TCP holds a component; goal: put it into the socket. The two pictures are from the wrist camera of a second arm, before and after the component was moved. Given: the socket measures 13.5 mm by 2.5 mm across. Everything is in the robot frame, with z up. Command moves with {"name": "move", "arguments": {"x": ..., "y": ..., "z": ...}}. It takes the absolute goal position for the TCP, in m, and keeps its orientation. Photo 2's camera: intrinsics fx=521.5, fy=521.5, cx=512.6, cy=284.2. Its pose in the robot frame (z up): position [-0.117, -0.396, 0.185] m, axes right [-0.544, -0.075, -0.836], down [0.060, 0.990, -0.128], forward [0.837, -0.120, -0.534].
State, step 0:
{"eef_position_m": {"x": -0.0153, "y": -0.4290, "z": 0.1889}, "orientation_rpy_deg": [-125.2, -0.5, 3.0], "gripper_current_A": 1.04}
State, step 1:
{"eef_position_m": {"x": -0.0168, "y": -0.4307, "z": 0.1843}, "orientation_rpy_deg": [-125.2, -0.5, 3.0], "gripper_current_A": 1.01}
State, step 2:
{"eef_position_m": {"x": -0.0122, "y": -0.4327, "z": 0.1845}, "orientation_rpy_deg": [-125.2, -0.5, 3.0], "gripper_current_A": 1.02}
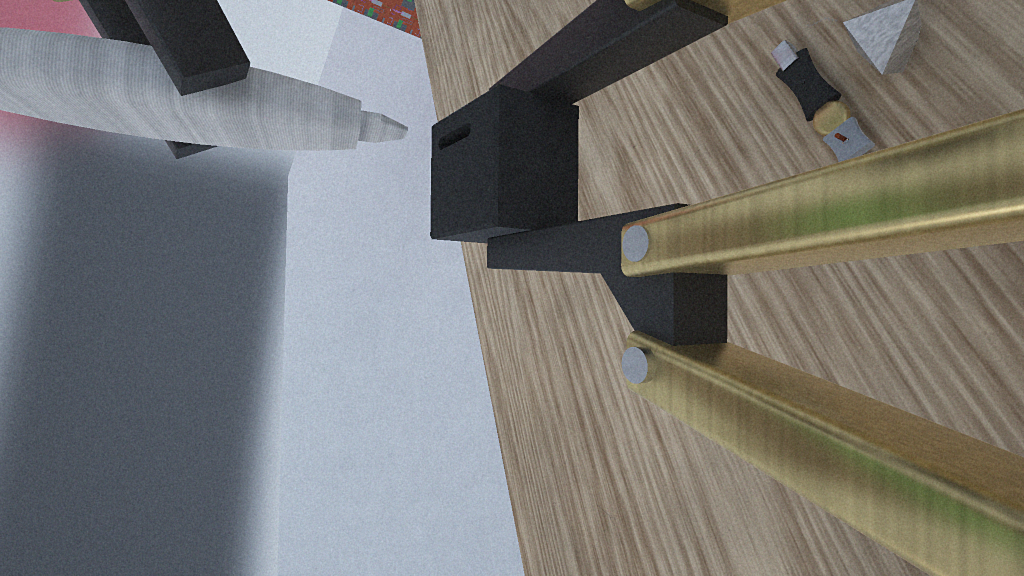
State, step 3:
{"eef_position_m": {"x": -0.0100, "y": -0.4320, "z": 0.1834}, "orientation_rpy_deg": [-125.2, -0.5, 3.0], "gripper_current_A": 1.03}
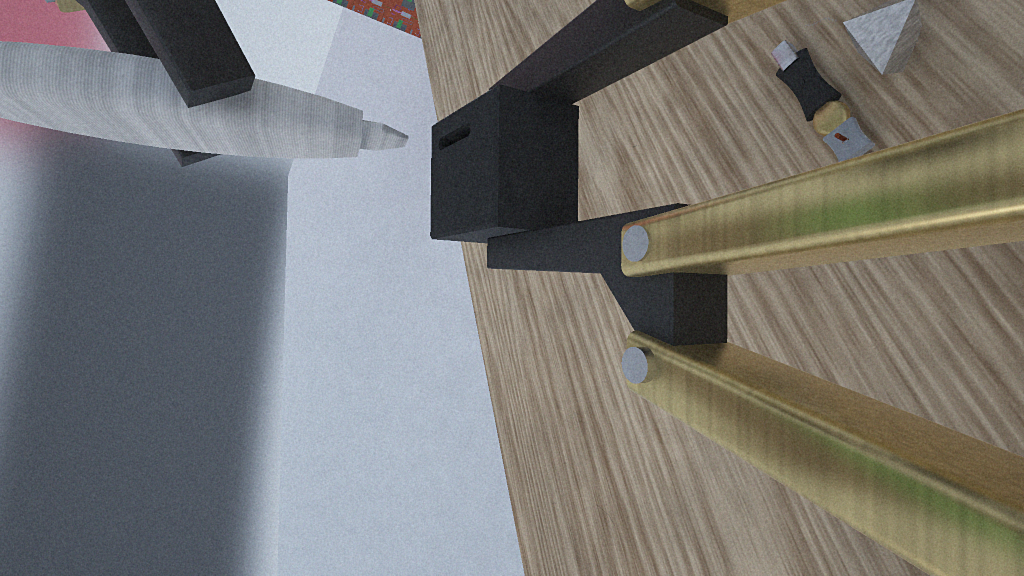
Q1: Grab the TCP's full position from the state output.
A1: {"x": -0.0100, "y": -0.4320, "z": 0.1834}
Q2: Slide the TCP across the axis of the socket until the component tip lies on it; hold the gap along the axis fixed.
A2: {"name": "move", "arguments": {"x": -0.0194, "y": -0.4312, "z": 0.1832}}
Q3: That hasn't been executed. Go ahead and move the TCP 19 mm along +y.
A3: {"name": "move", "arguments": {"x": -0.0100, "y": -0.4130, "z": 0.1834}}
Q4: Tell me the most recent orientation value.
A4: [-125.2, -0.5, 3.0]
